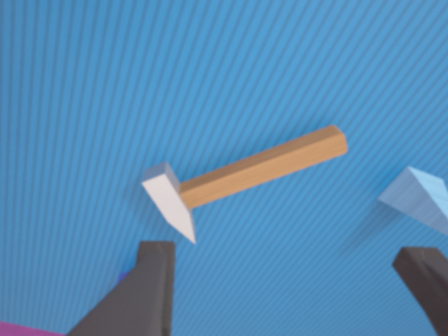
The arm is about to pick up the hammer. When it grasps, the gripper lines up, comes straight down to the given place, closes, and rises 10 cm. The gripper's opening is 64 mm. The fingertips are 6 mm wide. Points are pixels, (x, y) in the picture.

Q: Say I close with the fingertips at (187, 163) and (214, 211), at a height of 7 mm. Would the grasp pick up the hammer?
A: Yes
